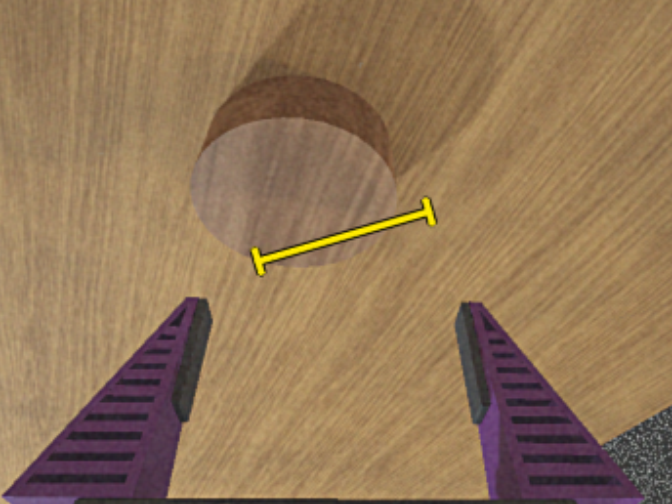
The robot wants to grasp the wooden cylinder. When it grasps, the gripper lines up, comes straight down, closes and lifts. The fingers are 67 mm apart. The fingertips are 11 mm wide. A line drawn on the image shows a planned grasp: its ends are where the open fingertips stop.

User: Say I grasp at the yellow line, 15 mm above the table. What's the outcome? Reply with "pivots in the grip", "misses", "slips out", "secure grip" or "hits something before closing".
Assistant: slips out
